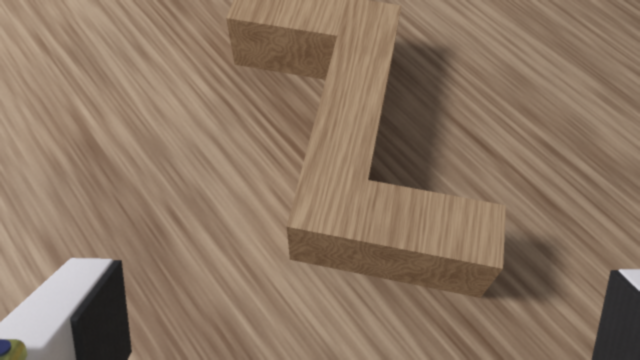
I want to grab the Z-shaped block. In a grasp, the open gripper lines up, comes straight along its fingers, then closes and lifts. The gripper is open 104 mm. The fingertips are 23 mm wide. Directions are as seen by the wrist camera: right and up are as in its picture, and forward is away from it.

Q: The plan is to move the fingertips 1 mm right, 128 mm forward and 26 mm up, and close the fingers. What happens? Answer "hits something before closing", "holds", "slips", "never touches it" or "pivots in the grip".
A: hits something before closing

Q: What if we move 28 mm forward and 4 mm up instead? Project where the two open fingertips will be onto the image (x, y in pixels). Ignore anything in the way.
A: (163, 270) and (548, 278)

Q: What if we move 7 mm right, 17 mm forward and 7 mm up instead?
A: (181, 264) and (594, 273)

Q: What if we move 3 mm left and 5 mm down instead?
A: (115, 328) and (587, 337)

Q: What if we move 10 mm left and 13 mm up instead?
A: (80, 247) and (552, 257)
